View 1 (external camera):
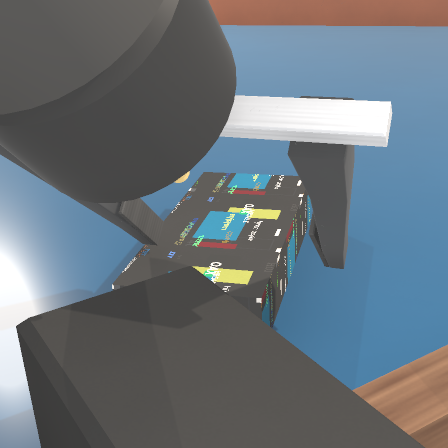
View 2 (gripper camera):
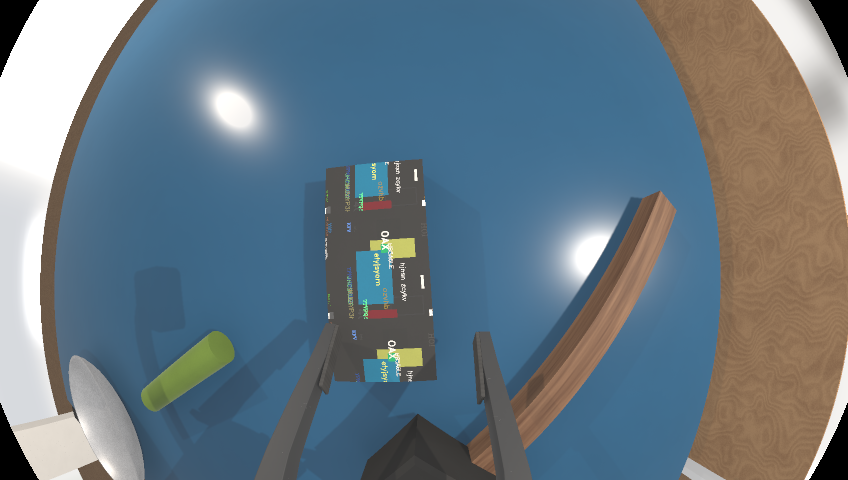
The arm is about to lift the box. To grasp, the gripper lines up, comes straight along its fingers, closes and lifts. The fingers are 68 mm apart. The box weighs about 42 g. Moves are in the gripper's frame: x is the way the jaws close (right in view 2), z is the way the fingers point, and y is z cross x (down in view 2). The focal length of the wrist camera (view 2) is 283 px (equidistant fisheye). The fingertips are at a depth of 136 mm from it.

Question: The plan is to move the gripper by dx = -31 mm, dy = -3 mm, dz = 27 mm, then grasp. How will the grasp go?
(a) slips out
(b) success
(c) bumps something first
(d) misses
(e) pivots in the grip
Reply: c

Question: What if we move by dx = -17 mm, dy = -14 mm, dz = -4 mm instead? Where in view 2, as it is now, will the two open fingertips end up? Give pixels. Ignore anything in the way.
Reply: (300, 316) and (441, 327)

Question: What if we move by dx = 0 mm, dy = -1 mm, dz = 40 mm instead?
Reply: (356, 275) and (468, 279)

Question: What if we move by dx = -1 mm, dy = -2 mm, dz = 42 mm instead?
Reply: (355, 272) and (467, 277)

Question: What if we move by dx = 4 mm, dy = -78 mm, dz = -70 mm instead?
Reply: (199, 389) and (599, 420)

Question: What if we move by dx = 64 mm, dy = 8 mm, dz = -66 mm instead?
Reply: (469, 470) and (609, 447)

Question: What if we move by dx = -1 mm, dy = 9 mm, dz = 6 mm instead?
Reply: (345, 331) and (468, 338)
